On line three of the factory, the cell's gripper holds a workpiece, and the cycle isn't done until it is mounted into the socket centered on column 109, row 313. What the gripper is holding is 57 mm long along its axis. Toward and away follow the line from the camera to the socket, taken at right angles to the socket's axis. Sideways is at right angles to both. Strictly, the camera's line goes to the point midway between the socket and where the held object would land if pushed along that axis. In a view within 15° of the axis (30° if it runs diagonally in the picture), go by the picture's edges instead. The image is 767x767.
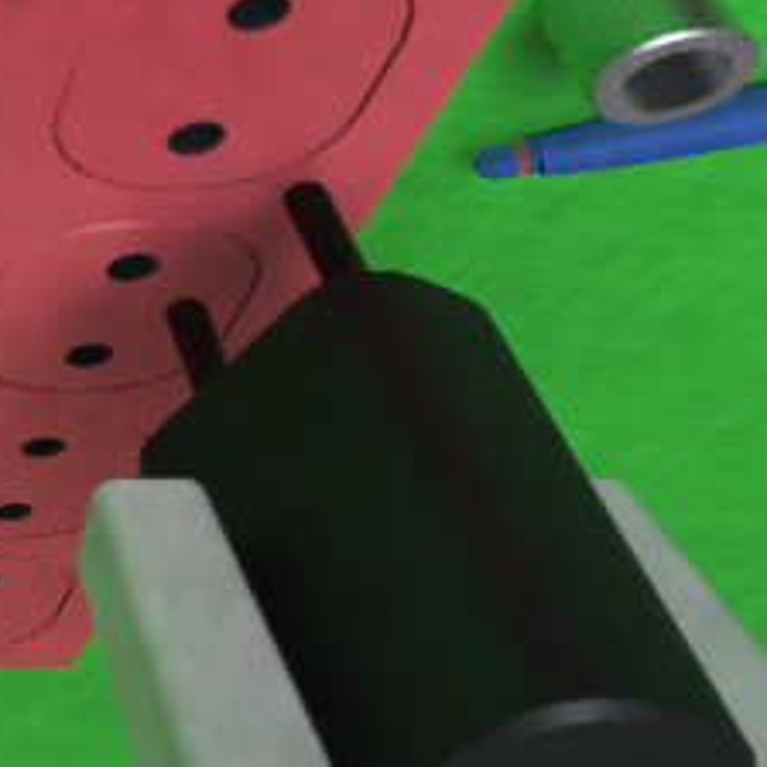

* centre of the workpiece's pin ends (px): [242, 252]
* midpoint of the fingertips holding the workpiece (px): [348, 527]
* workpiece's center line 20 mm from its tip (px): [314, 414]
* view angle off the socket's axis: 62.1°
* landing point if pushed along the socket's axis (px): [234, 231]
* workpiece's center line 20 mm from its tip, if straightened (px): [313, 439]

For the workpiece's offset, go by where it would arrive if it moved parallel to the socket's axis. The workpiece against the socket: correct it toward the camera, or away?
away

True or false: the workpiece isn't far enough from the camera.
True

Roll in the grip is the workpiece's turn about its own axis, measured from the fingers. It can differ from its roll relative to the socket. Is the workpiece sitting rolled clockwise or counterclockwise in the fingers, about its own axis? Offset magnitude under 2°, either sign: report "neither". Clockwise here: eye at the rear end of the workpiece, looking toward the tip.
clockwise

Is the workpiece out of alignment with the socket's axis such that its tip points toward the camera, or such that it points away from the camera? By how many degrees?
away, 11.9°

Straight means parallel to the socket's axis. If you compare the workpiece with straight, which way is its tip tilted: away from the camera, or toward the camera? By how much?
Away from the camera, 11.9 degrees

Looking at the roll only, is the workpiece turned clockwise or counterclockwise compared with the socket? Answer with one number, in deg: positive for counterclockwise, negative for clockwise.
-24.4

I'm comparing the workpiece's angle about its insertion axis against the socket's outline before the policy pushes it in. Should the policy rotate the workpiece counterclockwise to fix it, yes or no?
Yes.
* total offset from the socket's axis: 19 mm
